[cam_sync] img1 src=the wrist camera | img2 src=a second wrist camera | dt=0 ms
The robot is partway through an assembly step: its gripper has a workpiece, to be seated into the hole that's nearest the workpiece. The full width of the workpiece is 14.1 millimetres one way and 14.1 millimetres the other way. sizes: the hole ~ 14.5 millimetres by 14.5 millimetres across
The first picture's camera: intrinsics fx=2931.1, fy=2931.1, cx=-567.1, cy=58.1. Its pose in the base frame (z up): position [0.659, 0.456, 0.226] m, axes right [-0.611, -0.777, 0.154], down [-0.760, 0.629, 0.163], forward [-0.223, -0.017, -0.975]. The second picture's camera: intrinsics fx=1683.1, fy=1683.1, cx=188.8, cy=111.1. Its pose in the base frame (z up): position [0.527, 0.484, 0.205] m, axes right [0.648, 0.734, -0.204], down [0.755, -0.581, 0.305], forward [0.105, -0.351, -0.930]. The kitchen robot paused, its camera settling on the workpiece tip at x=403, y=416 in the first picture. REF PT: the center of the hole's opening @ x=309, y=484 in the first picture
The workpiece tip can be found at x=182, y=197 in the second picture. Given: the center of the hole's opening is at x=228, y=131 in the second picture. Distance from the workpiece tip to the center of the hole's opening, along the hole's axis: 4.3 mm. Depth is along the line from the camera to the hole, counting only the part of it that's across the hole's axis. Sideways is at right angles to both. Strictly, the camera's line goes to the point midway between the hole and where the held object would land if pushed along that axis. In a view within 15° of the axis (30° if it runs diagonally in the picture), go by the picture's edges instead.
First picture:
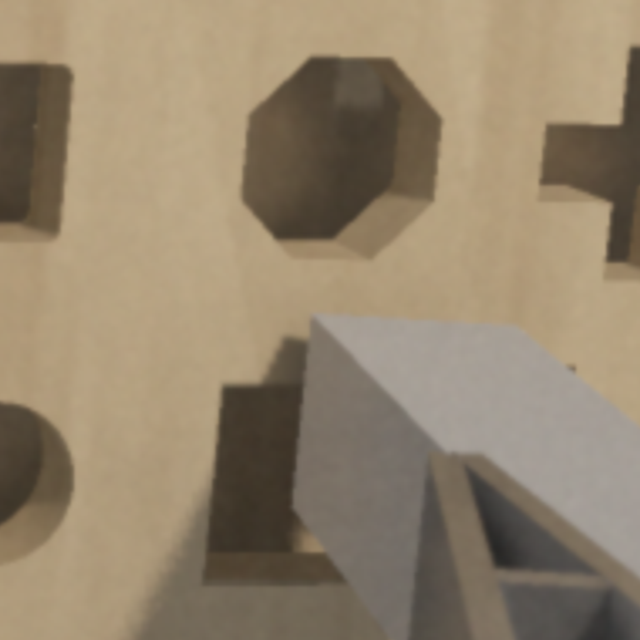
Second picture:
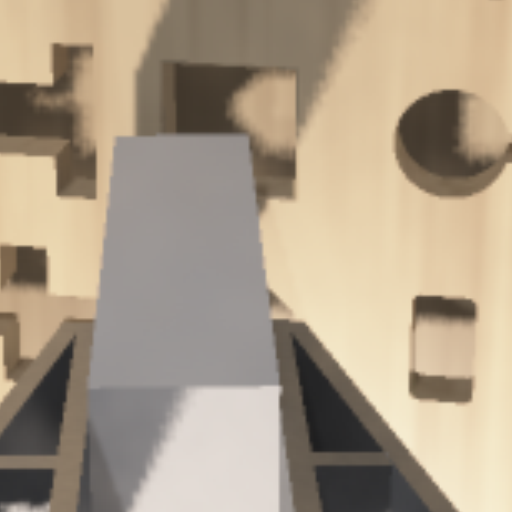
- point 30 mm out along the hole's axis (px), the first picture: x=526, y=632
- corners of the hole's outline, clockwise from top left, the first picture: x=223, y=386, x=414, y=387, x=394, y=580, x=205, y=581
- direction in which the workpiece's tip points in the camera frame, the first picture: [0.06, -0.16, 0.99]
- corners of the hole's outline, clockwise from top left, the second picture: x=162, y=63, x=295, y=70, x=294, y=198, x=164, y=189
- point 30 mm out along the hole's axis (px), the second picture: x=169, y=235
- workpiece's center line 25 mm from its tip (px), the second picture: x=183, y=292
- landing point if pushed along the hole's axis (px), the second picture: x=190, y=183
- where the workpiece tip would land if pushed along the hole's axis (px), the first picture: x=374, y=399
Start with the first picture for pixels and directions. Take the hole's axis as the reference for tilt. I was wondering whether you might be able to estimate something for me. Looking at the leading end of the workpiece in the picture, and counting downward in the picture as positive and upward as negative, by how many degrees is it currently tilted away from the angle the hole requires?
-6.3°
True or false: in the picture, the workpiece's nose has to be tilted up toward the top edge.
False
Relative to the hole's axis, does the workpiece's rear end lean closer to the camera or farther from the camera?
closer
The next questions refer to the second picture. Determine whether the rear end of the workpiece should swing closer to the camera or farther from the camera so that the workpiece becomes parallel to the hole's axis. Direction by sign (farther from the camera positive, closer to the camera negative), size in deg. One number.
6.1
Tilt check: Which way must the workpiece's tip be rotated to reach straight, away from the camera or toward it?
The tip must be rotated 6.1° toward the camera.
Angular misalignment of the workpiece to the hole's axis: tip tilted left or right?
left
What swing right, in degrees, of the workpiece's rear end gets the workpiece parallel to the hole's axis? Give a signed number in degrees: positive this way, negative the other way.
-10.5
